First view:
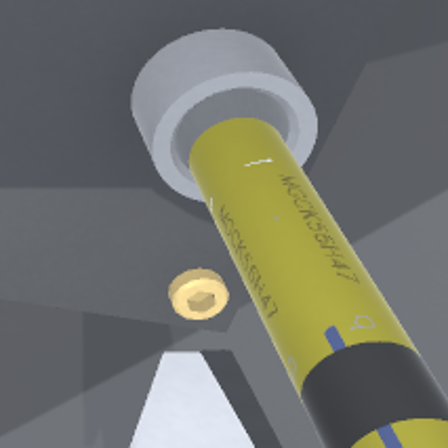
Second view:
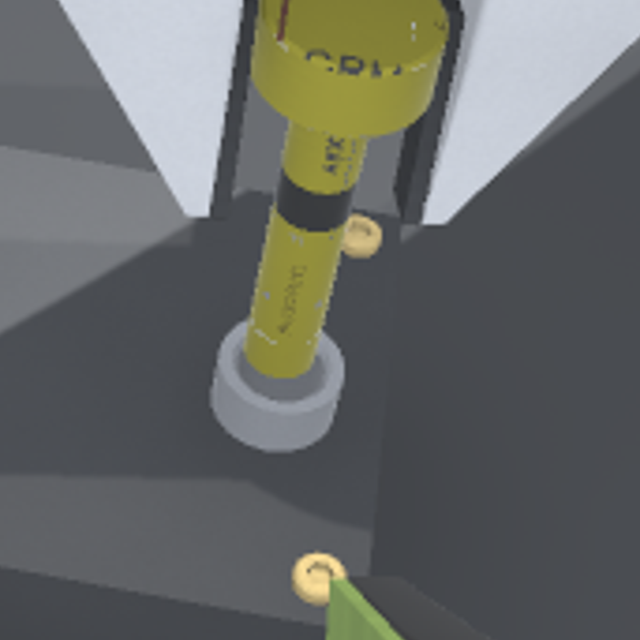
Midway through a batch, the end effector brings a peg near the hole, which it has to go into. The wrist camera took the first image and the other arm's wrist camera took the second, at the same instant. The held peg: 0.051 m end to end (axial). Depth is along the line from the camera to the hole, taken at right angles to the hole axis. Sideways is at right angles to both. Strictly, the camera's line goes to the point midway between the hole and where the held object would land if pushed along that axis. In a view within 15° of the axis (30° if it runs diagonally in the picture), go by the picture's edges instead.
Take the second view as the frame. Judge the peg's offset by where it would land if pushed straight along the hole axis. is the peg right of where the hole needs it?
no
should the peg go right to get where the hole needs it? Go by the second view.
yes
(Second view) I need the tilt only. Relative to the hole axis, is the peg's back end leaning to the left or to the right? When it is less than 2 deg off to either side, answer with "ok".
ok
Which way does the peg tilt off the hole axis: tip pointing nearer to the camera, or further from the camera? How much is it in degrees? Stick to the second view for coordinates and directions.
0 deg
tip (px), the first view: (235, 155)
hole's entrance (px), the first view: (234, 140)
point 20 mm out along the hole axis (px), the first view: (334, 315)
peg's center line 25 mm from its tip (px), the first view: (372, 401)
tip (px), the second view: (279, 350)
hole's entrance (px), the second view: (282, 363)
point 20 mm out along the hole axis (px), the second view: (310, 243)
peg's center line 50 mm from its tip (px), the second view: (354, 12)
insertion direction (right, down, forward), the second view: [-0.04, 0.66, 0.75]
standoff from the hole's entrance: 2 mm
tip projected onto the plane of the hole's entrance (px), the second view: (276, 362)
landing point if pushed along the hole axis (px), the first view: (227, 139)
